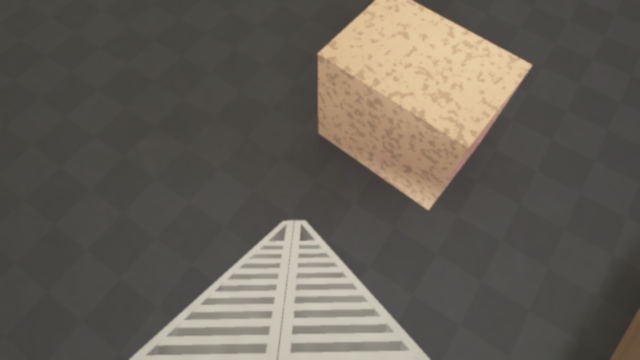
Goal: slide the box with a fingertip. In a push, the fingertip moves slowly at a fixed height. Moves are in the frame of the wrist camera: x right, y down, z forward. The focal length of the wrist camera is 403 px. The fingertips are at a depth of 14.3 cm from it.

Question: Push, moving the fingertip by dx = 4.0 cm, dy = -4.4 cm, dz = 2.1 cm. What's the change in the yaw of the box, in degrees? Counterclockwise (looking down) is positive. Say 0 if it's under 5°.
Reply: 0
